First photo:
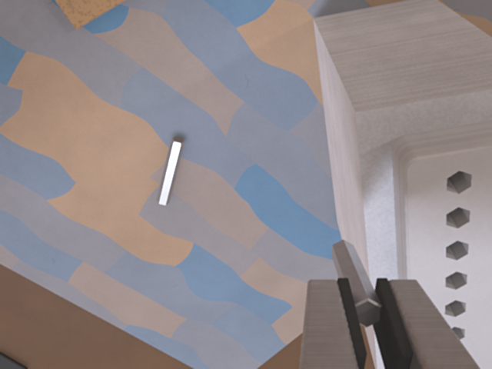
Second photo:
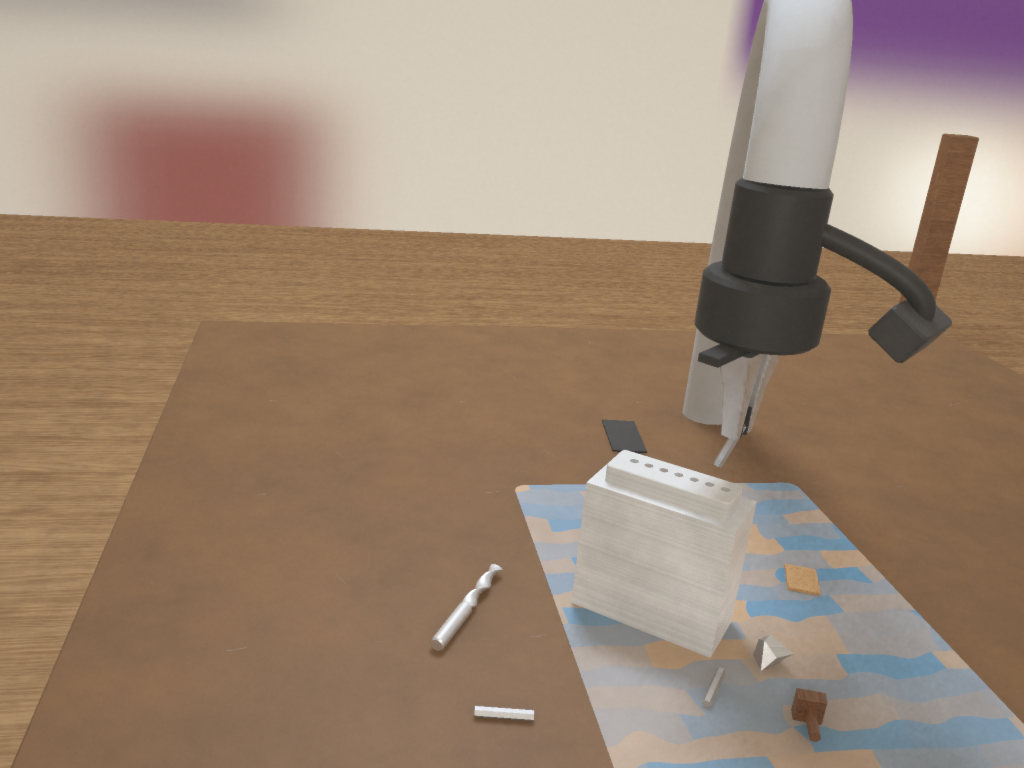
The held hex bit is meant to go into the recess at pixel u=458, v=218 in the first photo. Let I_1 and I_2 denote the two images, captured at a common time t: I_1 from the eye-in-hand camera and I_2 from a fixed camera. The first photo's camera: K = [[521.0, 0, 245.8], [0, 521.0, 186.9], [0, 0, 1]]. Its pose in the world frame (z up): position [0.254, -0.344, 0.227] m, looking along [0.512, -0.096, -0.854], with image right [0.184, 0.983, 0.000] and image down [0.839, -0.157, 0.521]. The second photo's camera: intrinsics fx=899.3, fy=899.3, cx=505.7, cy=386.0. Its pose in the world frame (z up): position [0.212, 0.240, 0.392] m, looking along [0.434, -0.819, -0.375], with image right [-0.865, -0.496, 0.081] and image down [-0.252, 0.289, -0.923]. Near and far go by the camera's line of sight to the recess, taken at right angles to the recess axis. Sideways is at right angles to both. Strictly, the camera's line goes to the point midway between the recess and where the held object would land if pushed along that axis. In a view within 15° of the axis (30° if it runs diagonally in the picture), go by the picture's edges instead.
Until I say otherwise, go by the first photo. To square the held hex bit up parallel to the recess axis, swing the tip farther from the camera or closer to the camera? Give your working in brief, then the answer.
Tip at [342, 250]
30 mm back along its center line: [361, 299]
If it were straight, that would be at [364, 335]
The difference has a component of 30.3 px closer to the camera
At about 3.38 px/mm, that's 30.3 / 3.38 = 9.0 mm
Its rear end leans asin(9.0 / 30) = 17° that way, so its tip points farther from the camera
So: Closer

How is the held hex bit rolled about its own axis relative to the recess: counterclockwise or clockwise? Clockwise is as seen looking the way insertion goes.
Clockwise

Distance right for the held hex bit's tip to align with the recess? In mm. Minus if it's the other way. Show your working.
Tip at [342, 250], recess at [458, 218]
Gap along the axis ≈ 1.0 mm
Pushed straight in, it lands at [341, 248]
Its miss has a component of 118.7 px left
Scale that way ≈ 3.87 px/mm
Offset = 118.7 / 3.87 = 30.7 mm
So: +30.7
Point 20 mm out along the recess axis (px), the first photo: [488, 268]
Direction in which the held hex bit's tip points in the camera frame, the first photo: [0.04, -0.23, 0.97]
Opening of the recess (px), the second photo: [709, 484]
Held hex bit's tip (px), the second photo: [717, 464]
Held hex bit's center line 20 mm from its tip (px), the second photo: [730, 443]
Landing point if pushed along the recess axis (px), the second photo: [717, 466]

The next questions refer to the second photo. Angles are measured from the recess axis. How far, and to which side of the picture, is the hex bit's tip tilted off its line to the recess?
18° to the left

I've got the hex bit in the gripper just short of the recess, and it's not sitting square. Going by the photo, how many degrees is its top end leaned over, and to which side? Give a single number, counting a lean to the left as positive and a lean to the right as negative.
-18°
